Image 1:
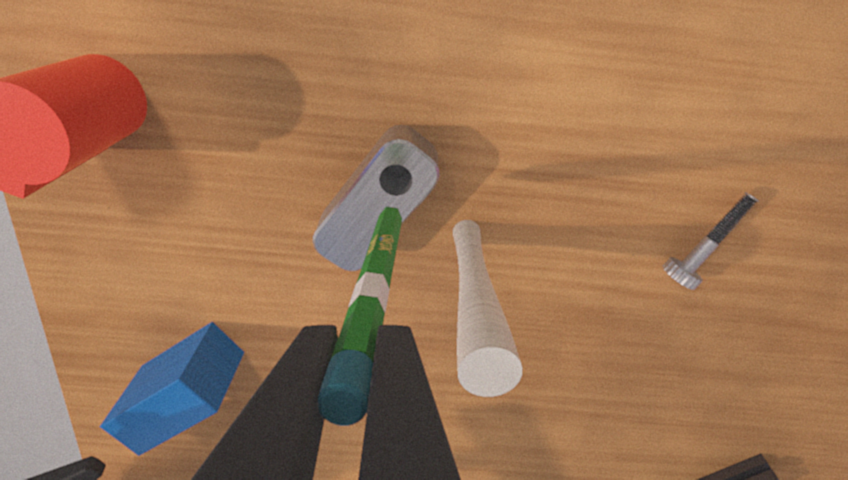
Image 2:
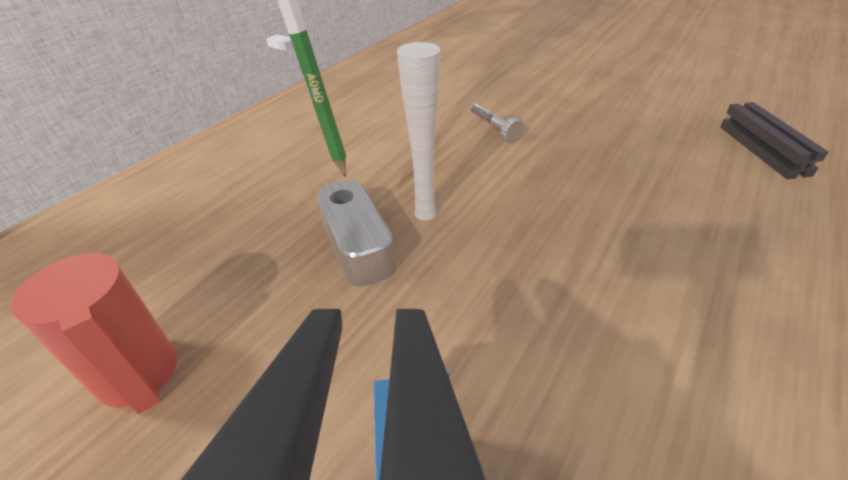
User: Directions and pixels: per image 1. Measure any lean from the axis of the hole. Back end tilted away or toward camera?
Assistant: toward
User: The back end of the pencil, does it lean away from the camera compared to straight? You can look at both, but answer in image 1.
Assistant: No
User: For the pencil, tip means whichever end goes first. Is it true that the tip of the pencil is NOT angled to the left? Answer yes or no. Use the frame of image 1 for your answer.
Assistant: yes
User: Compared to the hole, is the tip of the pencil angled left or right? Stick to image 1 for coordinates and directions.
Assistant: Right.
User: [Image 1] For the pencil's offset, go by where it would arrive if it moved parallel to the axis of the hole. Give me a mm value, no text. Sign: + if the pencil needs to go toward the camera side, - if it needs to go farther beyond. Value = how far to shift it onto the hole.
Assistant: 6.1
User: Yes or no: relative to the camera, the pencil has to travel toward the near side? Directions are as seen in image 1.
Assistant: Yes
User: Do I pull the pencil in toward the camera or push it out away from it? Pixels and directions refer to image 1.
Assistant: Pull it in toward the camera, 6.1 mm.
